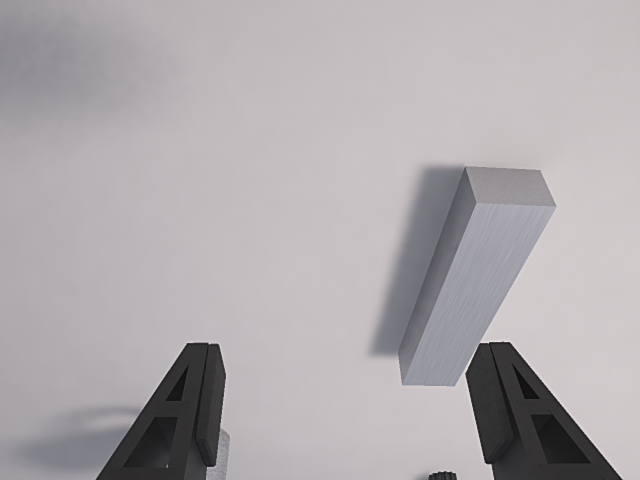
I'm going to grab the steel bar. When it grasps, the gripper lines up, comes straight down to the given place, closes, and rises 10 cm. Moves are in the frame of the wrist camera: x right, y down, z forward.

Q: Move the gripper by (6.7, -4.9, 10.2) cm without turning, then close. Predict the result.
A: It swings in the fingers, since they grip too far from its center of mass.

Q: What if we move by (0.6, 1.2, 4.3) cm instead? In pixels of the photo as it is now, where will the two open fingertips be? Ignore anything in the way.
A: (267, 364) and (453, 363)
